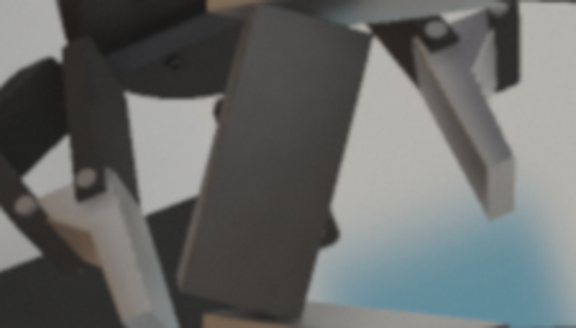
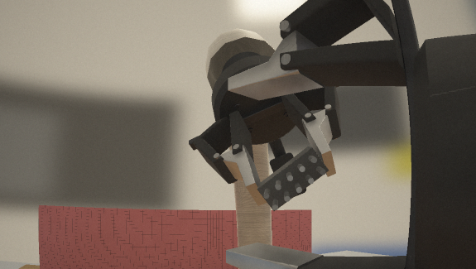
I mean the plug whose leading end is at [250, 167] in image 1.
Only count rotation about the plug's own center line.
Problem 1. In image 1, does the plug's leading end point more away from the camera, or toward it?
away
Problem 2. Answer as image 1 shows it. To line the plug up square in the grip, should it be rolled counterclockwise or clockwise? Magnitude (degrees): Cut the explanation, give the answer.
counterclockwise, 14 deg
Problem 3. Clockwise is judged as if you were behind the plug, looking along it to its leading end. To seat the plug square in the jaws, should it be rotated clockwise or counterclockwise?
counterclockwise
